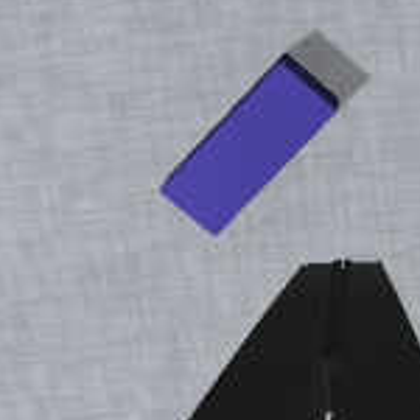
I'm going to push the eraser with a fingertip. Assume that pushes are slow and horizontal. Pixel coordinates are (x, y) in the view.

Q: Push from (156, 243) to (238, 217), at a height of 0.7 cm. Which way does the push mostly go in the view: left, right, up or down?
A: right

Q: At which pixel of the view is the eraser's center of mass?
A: (250, 144)

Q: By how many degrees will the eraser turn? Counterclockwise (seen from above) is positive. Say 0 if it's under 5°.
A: 19
